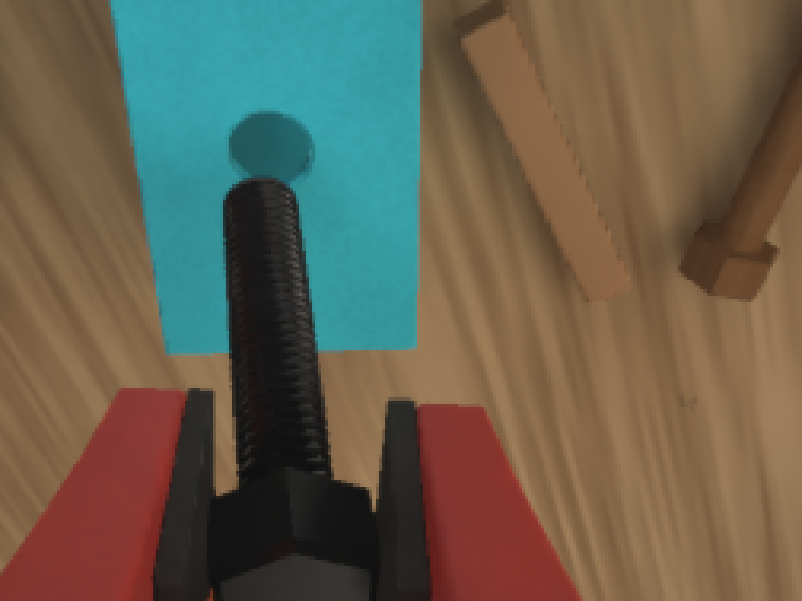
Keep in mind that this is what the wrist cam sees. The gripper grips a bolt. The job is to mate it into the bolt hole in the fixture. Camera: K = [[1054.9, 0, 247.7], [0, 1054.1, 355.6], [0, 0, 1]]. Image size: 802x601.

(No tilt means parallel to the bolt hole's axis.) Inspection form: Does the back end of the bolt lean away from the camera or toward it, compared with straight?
The back end leans 10° away from the camera.

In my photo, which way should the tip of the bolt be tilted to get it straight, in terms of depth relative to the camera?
Away from the camera

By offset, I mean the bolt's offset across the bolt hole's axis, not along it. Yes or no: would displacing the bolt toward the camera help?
No

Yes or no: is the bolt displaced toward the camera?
Yes

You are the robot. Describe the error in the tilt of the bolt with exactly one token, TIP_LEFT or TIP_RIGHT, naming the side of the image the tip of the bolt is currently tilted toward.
TIP_LEFT

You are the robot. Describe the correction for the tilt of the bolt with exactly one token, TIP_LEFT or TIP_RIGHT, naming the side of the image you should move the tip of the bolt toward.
TIP_RIGHT

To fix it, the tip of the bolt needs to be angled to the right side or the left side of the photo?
It needs to be angled to the right side.
